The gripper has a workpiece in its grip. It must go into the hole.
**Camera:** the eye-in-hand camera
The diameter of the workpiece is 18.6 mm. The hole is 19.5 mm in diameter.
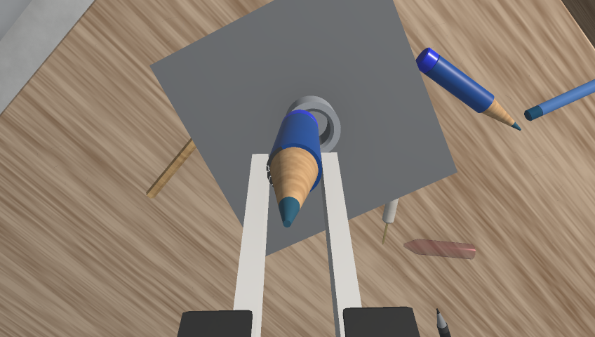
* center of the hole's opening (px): (312, 130)
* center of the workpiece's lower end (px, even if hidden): (299, 127)
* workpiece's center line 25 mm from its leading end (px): (298, 139)
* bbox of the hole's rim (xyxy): [294, 111, 330, 147]
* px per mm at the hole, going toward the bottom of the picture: 1.8
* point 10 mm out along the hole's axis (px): (313, 134)

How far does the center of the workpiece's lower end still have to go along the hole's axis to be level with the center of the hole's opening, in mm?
Can't tell exactly from nearly end-on: roughly 0 to 15 mm. A side view would settle it.
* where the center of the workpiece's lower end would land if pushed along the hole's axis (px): (299, 123)

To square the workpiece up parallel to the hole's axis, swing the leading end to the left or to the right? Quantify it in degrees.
2° left

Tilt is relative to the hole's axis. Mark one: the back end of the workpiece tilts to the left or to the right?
left

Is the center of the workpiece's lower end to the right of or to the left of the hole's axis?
left

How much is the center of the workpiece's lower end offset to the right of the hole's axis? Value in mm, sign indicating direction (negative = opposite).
-7.1

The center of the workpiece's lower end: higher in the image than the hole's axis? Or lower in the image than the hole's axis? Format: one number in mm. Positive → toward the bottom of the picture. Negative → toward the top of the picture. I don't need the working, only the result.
-3.5

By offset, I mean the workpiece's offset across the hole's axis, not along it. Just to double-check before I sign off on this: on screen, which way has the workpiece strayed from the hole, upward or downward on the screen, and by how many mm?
Upward, 3.5 mm
